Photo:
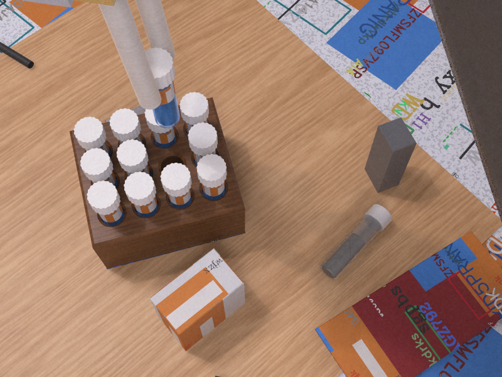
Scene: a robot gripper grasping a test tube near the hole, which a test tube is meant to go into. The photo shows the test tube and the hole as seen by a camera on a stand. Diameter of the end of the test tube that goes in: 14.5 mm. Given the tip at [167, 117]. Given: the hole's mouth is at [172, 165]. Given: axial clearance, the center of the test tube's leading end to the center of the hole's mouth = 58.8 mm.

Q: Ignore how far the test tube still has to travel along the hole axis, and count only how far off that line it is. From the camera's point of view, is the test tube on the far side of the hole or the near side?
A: The far side
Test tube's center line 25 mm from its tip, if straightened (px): [162, 96]
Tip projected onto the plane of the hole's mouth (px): [176, 159]
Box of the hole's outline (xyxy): [160, 154, 183, 176]
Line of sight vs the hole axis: 25 degrees
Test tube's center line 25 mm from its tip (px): [162, 96]
